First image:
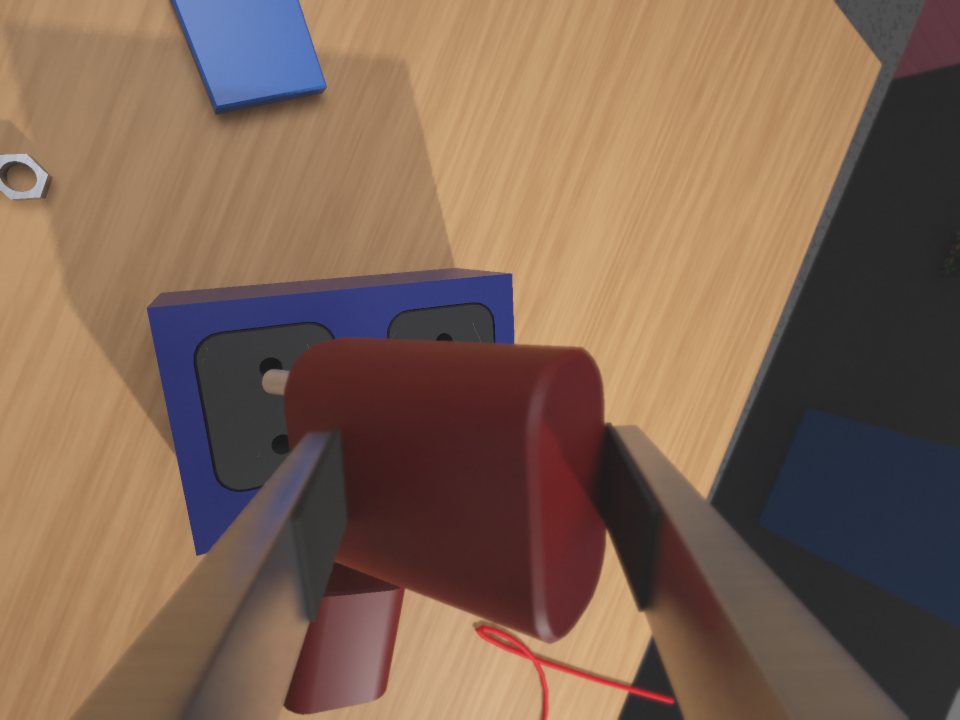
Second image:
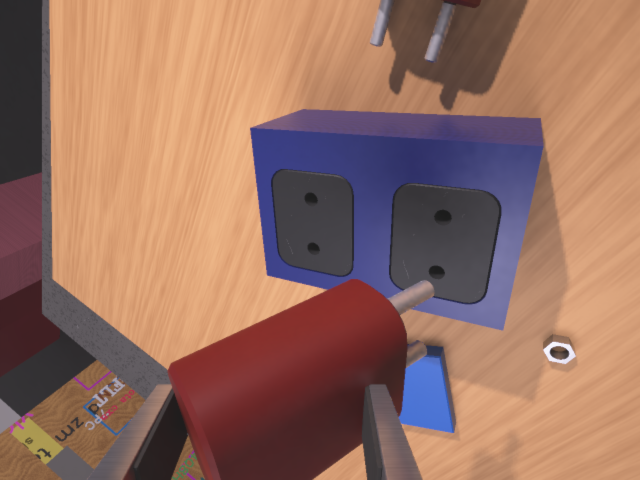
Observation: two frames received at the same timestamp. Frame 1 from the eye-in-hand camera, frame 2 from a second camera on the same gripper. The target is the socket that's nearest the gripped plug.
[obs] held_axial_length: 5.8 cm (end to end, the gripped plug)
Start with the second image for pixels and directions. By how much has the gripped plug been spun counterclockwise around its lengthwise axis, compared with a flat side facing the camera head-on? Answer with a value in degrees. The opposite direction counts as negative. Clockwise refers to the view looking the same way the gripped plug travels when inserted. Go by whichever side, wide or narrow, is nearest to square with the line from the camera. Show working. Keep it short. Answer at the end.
Across its tip, its midline runs from (418,314) to (431,323)
Square to the camera, that would run from (420,311) to (429,326)
So it's rolled about 36° counterclockwise
Answer: 36
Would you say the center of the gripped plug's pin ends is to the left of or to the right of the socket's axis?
Right
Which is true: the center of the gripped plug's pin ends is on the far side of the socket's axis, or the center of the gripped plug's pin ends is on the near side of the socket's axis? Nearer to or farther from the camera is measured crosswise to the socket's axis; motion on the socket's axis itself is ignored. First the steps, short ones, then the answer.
The second image: tip at (425,318), socket at (439,245)
The first image: tip at (278,432), socket at (276,406)
Let g be the gap along the axis, d the offset away from the second image's camera, and s the offset to the right in the second image
s ≈ 3.4 mm
In the second image it looks 18.0 mm out along the axis: 0.47 g + 0.88 d - 0.03 s = 18.0
In the first image it looks 4.4 mm out along the axis: 0.29 g - 0.86 d - 0.41 s = 4.4
Solving: g = 31.3 mm, d = 3.8 mm
Answer: Far side
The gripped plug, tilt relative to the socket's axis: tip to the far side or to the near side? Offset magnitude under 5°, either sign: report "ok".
Near side
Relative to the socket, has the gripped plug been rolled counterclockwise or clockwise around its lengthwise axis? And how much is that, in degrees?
Clockwise, 2°
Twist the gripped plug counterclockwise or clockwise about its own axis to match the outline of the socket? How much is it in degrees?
Counterclockwise, 2°
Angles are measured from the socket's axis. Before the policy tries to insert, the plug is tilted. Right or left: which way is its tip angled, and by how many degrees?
Right, 29 degrees
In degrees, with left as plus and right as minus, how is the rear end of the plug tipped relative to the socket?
+29°
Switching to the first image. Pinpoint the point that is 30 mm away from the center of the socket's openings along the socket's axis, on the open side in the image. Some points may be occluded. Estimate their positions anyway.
(295,450)
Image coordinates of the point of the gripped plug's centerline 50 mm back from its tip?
(520,482)
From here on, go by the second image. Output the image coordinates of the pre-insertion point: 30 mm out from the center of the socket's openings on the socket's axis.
(417,299)
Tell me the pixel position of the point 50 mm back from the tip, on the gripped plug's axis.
(239,429)
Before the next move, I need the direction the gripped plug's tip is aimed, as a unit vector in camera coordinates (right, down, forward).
[0.82, -0.32, 0.48]
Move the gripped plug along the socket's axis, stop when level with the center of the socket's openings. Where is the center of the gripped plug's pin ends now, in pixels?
(446,260)
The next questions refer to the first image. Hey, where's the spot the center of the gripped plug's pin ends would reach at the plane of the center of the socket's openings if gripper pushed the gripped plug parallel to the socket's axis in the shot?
(262,390)
